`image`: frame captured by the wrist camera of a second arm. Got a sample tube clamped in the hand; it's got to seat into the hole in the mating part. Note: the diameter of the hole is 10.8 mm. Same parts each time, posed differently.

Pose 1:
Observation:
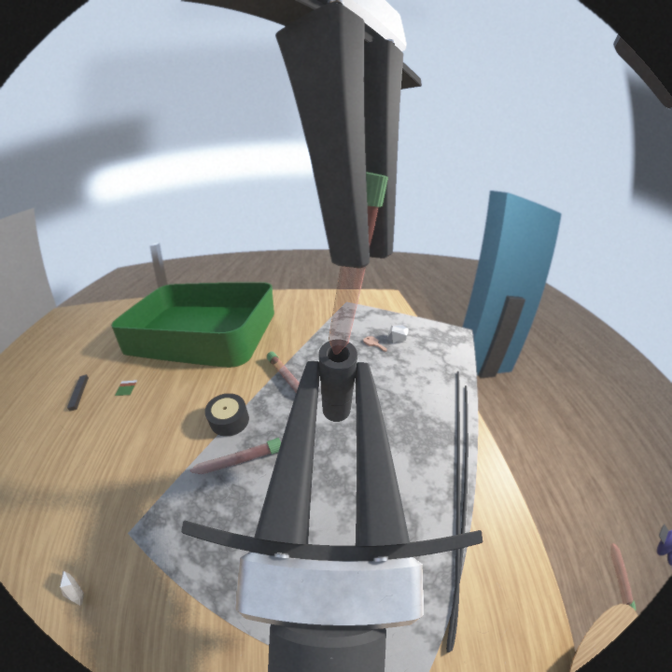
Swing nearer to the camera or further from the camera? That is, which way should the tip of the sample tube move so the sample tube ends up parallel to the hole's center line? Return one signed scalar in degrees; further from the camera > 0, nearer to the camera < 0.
8

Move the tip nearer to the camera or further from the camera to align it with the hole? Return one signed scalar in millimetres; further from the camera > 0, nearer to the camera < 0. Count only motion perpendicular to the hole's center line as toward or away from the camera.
1

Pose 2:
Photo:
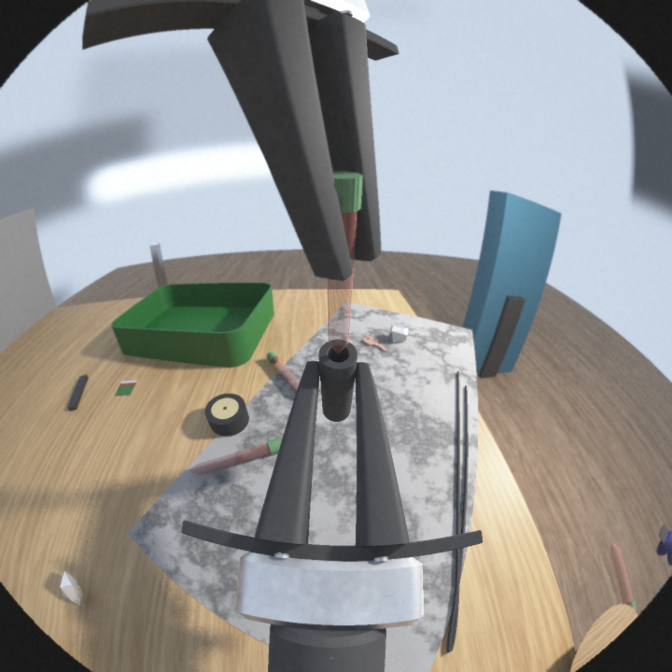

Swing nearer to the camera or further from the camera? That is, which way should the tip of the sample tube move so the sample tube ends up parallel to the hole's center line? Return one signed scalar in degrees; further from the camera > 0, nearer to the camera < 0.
0

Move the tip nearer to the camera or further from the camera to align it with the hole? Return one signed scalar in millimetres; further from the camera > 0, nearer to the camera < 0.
0

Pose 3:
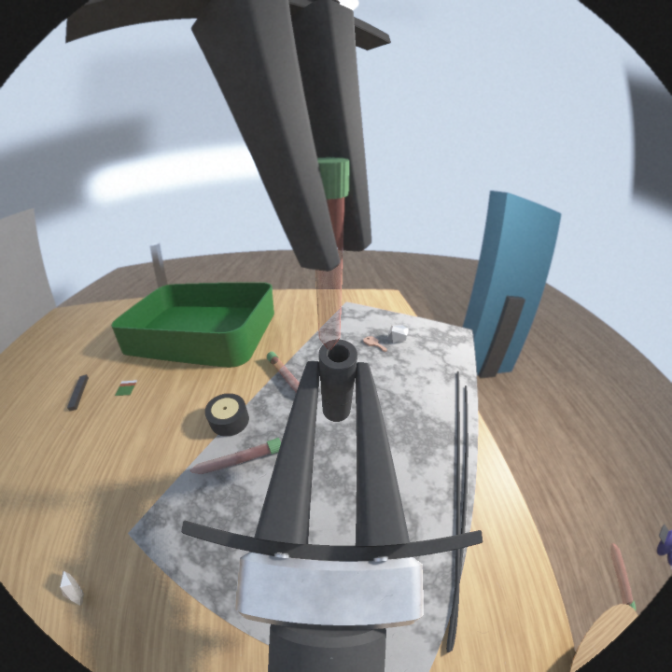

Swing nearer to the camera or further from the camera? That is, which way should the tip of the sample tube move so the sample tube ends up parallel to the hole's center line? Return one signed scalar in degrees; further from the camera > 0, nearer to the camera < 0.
0

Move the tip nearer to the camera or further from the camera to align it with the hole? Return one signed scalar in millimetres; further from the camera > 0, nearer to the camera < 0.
2
